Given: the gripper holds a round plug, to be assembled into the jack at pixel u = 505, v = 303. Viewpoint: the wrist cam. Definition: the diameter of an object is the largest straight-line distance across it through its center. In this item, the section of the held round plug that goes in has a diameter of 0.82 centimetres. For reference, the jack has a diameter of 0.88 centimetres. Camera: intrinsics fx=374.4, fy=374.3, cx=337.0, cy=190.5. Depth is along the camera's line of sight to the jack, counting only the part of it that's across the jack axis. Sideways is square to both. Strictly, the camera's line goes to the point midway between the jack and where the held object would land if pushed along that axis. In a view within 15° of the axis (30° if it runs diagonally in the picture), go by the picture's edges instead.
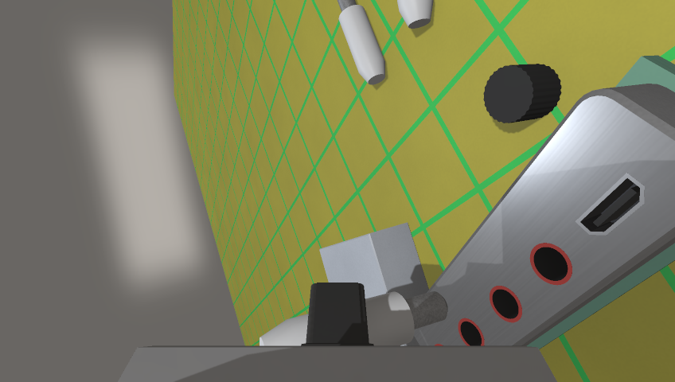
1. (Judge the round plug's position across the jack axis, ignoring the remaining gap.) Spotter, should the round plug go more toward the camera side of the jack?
Yes
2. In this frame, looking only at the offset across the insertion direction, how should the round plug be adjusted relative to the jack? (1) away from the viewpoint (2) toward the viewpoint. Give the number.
2
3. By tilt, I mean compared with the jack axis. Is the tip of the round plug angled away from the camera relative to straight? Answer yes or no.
no
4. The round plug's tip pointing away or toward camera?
toward
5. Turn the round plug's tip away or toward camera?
away
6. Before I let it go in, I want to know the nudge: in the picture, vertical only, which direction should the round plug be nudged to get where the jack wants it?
Down
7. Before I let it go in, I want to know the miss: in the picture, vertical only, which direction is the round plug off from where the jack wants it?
Up
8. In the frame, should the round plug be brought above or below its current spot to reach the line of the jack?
Below
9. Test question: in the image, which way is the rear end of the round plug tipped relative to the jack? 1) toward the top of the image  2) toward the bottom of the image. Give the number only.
1
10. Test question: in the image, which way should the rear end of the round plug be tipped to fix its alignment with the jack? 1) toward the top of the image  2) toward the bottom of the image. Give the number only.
2
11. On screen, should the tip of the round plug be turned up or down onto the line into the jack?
up
